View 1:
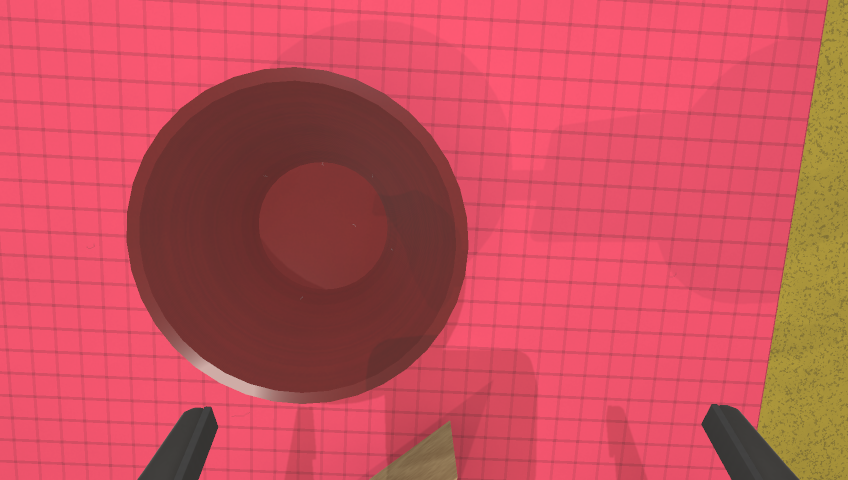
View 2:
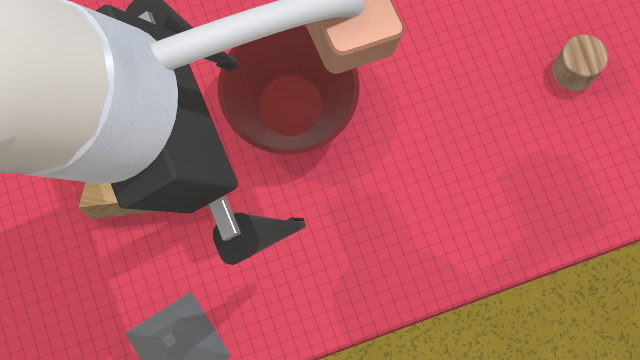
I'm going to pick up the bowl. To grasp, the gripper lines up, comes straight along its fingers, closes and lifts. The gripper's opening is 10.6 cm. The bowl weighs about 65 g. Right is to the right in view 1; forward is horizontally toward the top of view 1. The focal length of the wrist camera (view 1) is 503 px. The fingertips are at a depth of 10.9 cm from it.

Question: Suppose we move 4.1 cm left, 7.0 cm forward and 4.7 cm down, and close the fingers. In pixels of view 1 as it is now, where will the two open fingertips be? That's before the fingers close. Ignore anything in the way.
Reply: [119, 103] and [492, 104]

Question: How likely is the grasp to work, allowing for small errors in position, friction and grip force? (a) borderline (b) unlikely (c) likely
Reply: b
